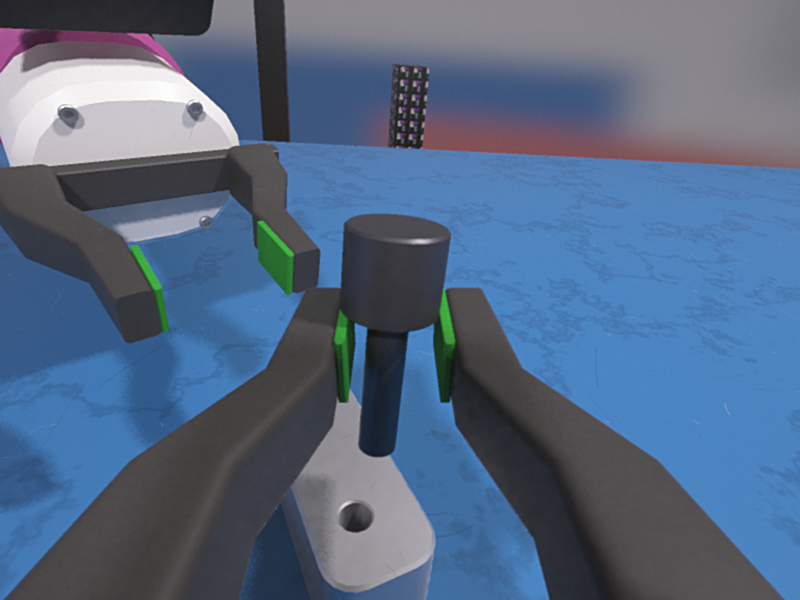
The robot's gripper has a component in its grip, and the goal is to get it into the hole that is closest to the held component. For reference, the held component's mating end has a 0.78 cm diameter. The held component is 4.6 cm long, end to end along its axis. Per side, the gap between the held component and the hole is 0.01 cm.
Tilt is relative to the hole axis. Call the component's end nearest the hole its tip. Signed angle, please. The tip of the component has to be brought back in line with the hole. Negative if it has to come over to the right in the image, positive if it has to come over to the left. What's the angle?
-2°

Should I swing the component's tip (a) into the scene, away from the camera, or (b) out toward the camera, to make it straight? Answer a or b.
a

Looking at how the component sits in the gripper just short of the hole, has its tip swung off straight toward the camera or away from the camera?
Its tip has swung 5° toward the camera.

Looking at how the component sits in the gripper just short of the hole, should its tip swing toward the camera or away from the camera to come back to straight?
Its tip should swing 5° away from the camera.

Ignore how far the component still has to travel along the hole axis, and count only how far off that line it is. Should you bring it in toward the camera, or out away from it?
Out away from it

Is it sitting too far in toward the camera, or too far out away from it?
Too far in toward the camera

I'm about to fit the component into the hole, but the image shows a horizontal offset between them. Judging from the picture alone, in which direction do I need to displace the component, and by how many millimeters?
Left, 4.0 mm.

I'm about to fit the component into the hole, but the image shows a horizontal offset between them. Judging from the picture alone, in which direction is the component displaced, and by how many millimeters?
Right, 4.0 mm.
